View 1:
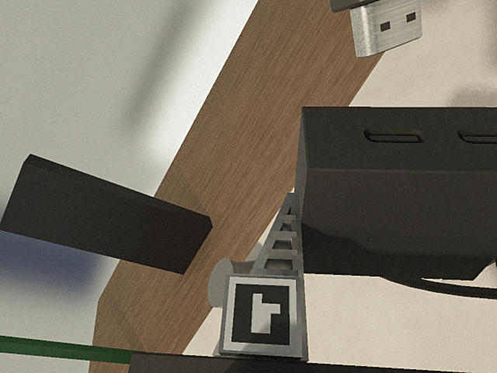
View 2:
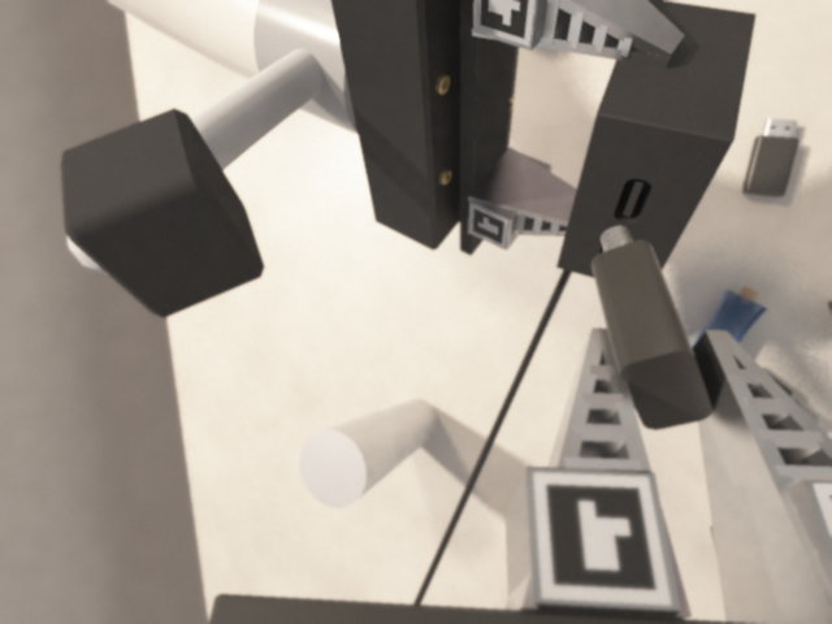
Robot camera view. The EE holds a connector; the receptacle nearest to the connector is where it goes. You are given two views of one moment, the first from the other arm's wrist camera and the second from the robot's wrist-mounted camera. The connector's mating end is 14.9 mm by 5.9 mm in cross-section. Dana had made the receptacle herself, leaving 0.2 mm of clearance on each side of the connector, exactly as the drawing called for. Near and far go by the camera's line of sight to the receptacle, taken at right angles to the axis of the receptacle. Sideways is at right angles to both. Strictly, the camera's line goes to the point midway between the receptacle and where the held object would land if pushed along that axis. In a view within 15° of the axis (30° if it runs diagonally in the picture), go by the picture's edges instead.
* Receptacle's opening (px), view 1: (394, 135)
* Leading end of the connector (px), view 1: (389, 47)
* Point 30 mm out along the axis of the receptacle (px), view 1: (438, 8)
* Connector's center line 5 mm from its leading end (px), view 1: (386, 21)
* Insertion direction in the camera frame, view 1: [0.04, 0.70, 0.71]
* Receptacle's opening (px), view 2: (632, 201)
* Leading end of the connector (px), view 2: (621, 252)
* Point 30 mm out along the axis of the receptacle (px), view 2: (605, 297)
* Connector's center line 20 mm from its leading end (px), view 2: (642, 315)
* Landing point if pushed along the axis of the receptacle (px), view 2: (641, 181)
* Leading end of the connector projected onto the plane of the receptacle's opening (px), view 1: (365, 134)
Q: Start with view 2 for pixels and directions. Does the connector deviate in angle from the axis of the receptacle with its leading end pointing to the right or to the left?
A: Left
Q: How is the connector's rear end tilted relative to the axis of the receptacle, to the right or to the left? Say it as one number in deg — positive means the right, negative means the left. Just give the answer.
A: 19
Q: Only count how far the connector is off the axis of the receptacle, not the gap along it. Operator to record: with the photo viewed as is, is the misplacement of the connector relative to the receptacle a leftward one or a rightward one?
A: Rightward
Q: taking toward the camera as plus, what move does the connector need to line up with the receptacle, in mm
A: -7.2 mm
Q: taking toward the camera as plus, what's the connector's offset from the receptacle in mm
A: +7.2 mm
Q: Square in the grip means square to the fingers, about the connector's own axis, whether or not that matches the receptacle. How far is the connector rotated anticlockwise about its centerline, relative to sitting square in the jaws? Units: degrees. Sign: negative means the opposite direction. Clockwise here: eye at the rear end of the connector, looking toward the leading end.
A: 28
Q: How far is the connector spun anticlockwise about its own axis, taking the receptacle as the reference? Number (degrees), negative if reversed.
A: 30
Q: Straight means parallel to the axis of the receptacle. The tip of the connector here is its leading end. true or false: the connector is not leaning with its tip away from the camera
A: false
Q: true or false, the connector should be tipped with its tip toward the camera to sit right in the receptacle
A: true
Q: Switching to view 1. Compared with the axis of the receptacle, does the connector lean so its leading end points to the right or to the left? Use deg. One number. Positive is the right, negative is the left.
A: 21
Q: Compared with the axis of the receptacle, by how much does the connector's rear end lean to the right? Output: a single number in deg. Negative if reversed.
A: -21
